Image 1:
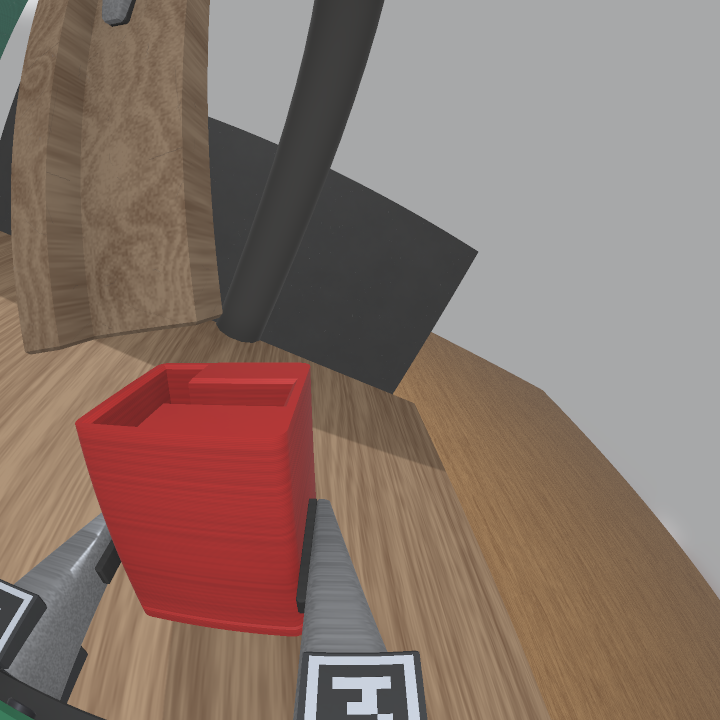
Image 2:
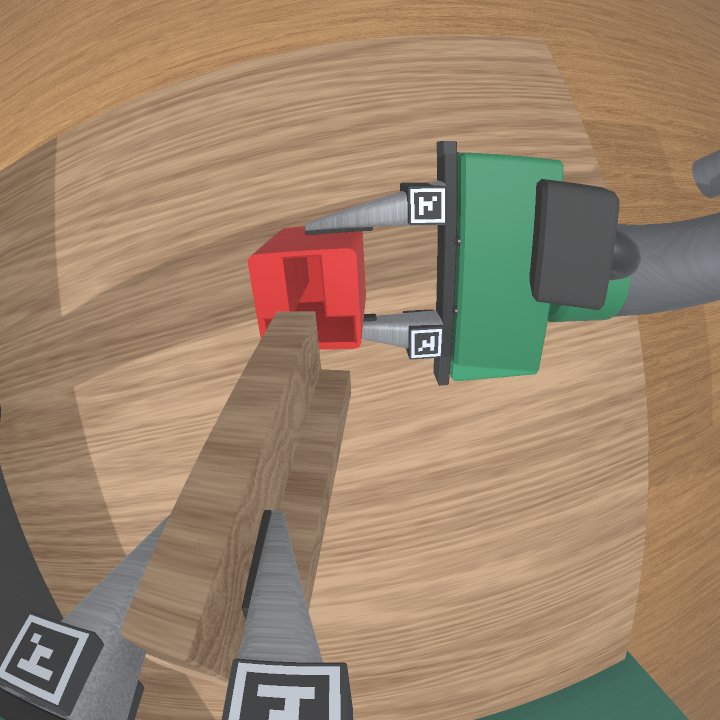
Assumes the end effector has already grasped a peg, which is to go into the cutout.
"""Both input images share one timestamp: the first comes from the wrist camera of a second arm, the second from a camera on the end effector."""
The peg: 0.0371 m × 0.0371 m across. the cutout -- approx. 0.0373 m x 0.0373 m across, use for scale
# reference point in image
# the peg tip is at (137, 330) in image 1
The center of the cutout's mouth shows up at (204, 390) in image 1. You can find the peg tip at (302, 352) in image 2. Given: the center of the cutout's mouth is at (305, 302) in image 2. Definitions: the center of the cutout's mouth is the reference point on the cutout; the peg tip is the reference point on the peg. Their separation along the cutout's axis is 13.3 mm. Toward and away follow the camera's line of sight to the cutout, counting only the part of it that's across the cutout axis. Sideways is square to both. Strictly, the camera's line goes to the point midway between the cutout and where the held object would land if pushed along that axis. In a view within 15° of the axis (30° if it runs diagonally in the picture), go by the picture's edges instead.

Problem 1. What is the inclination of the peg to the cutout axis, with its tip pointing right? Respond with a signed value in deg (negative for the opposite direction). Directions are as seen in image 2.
1
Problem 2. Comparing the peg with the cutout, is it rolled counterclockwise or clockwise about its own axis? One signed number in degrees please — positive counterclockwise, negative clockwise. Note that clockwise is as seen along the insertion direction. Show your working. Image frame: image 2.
Across its tip, its midline runs from (259, 351) to (347, 354)
Matched to the cutout, that would run from (259, 352) to (347, 353)
So it's rolled about 2° clockwise
=> -2
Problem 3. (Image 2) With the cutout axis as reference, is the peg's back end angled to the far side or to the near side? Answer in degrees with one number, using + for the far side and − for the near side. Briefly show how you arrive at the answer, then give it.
If it were straight, the peg would be seen about 31° from end-on
It's seen about 37° from end-on
Its back end leans 37 - 31 = 6° to the far side, so its tip points to the near side
=> 6
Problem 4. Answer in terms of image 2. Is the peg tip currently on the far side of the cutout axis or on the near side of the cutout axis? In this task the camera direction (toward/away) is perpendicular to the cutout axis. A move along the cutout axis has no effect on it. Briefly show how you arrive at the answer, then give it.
Image 2: tip at (302, 352), cutout at (305, 302)
Image 1: tip at (137, 330), cutout at (204, 390)
Let g be the gap along the axis, d the offset away from image 2's camera, and s the offset to the right in image 2
s ≈ 6.2 mm
In image 2 it looks 18.0 mm out along the axis: 0.41 g + 0.91 d - 0.04 s = 18.0
In image 1 it looks 14.8 mm out along the axis: 0.95 g + 0.24 d - 0.21 s = 14.8
Solving: g = 13.4 mm, d = 14.0 mm
=> far side
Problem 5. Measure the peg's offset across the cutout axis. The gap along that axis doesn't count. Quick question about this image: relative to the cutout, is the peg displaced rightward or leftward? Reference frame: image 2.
It's displaced rightward.
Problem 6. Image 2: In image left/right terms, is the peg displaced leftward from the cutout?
No
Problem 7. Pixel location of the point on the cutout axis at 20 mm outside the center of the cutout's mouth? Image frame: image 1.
(195, 297)
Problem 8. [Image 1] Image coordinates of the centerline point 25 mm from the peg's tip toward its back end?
(125, 219)
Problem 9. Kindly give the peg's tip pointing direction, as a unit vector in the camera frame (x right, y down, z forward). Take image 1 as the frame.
[0.09, 0.97, 0.22]
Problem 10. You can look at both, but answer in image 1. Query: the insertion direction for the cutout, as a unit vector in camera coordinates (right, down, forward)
[0.00, 0.96, 0.28]
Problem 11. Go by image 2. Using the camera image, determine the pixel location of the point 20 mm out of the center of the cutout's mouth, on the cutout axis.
(295, 323)
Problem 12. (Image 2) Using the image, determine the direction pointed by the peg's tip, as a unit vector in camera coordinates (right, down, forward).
[0.12, -0.59, 0.80]
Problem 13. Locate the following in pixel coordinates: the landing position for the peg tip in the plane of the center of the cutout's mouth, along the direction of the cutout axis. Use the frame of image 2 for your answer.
(307, 337)
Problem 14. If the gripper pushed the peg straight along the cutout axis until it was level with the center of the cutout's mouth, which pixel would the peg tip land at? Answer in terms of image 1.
(145, 387)
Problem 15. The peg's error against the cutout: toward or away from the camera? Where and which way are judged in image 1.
Away
